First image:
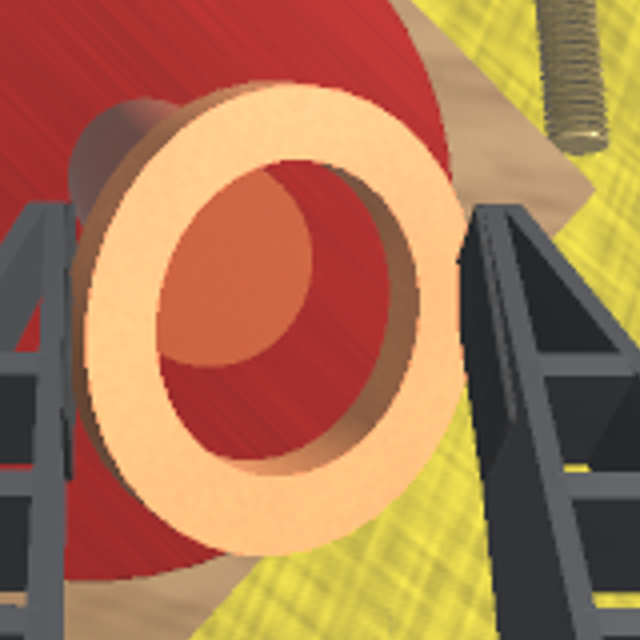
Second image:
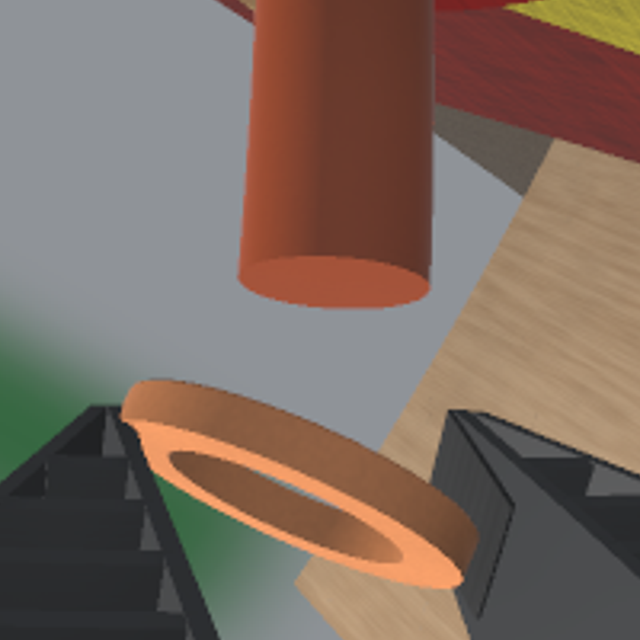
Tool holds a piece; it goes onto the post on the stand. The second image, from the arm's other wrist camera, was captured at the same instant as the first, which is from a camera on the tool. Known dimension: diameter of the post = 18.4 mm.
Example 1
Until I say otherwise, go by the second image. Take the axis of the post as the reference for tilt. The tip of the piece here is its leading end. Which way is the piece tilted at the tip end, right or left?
Right
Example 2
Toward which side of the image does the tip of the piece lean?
Right
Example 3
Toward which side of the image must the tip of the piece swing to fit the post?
Left
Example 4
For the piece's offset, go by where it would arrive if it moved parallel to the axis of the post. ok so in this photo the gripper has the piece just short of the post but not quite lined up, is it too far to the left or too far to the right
too far to the left
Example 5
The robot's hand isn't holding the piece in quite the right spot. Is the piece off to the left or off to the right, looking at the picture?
It's off to the left.
